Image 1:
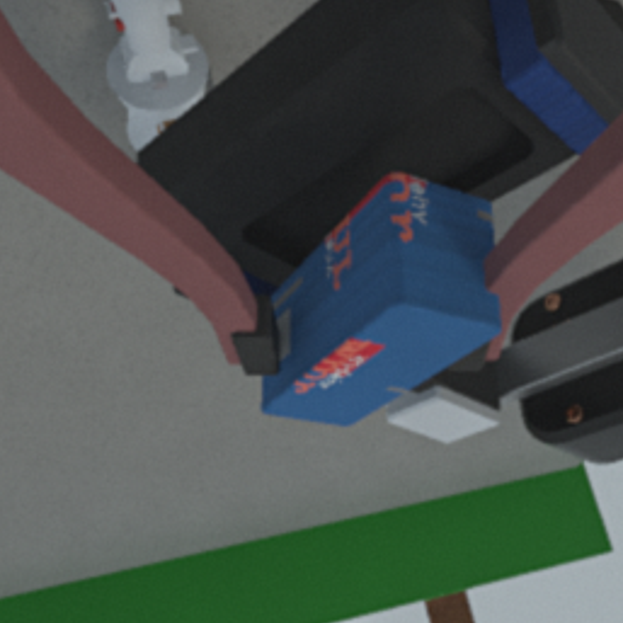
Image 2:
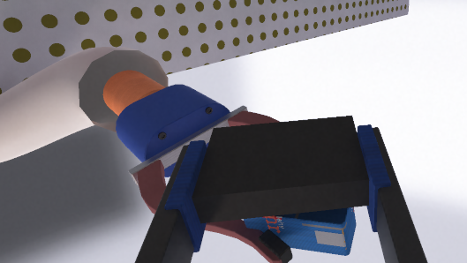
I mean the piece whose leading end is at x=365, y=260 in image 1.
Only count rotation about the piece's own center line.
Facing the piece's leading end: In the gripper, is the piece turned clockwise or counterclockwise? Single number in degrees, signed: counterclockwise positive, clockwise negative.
29

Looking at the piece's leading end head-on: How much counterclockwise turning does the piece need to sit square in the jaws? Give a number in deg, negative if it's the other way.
-29
